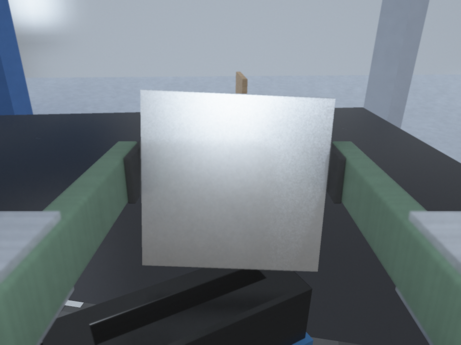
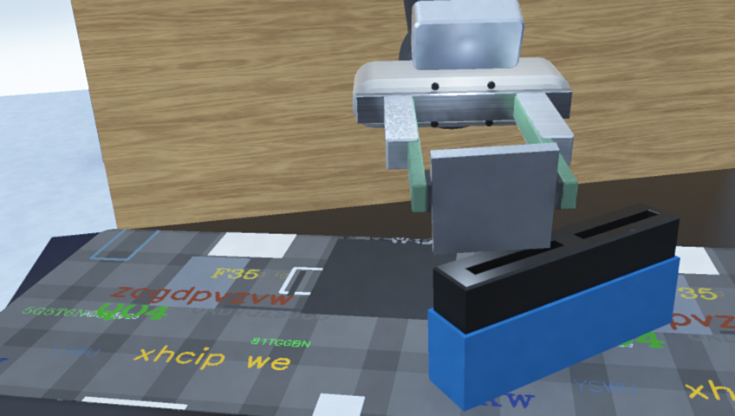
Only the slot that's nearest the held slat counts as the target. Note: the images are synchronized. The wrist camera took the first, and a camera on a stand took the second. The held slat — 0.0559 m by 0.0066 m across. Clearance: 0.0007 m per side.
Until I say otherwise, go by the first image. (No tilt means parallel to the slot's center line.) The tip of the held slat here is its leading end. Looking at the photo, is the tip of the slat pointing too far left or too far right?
It's pointing too far left.

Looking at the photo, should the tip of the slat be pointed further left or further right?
It should be pointed further right.

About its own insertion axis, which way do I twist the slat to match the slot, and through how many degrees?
Counterclockwise, through 29 degrees.

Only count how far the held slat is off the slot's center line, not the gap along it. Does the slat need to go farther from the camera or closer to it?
Closer to the camera, by 5.6 mm.

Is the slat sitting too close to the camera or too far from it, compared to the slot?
Too far

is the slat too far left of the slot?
no

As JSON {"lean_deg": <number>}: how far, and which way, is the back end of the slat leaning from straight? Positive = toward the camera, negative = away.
{"lean_deg": -13}

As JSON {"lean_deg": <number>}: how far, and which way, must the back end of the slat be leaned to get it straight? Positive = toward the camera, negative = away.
{"lean_deg": 13}
